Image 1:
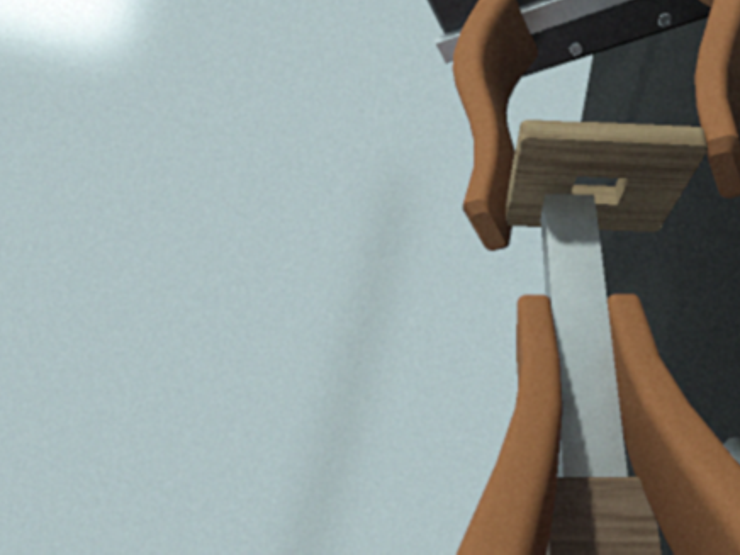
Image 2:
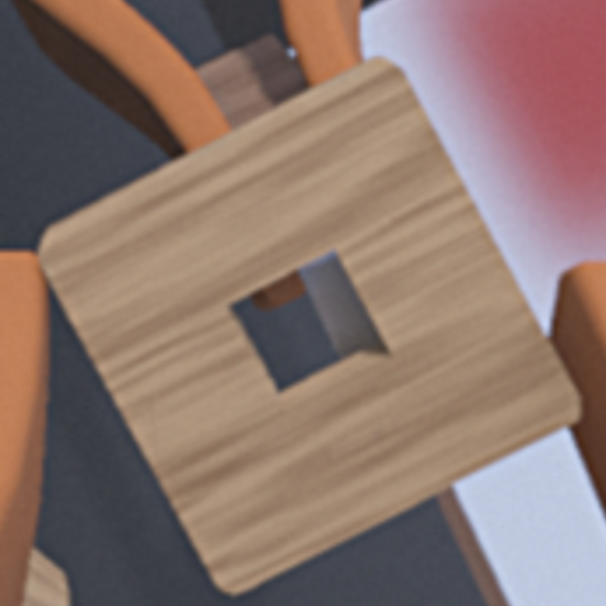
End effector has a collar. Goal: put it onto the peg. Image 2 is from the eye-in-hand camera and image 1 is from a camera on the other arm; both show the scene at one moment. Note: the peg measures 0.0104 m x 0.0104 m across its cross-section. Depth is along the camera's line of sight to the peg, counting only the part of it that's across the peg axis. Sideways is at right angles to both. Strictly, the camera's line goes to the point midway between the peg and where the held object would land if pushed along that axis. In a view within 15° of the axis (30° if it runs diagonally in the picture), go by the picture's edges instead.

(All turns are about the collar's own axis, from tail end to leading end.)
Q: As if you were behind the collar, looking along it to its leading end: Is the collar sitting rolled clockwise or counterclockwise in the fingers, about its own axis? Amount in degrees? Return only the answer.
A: counterclockwise, 29°
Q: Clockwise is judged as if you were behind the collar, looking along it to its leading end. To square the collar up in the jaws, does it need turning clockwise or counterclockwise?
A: clockwise
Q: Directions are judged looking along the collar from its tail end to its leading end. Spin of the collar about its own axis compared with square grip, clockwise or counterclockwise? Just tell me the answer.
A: counterclockwise
